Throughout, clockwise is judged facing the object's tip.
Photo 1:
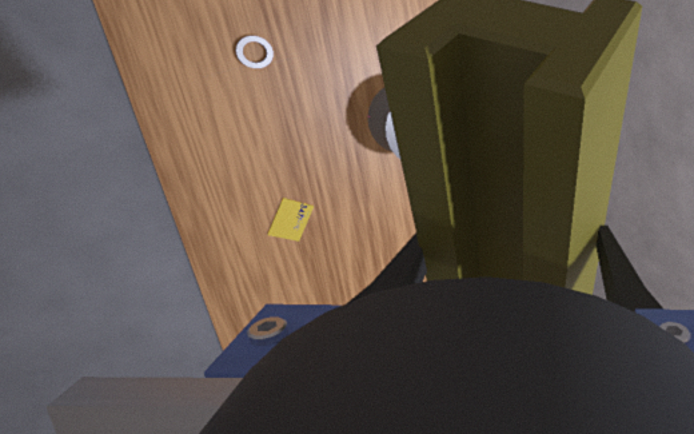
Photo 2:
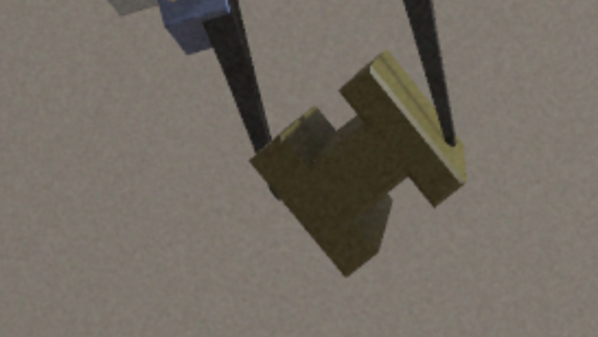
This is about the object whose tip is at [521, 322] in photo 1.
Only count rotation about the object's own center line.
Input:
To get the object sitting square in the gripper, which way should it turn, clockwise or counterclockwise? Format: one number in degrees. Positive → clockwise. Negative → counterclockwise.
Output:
+21.5
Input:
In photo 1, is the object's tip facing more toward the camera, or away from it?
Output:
away
